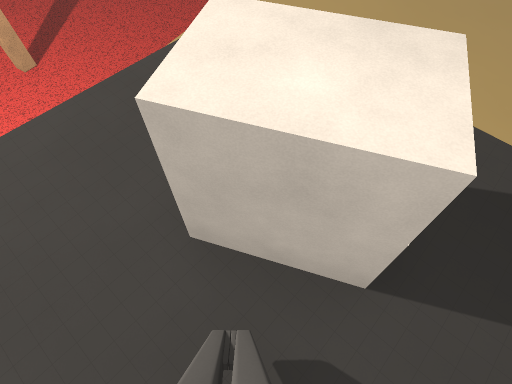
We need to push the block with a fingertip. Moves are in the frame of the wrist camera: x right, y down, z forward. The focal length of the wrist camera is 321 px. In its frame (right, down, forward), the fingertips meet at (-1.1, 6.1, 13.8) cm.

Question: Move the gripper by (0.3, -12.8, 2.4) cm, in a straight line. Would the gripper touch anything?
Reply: Yes.
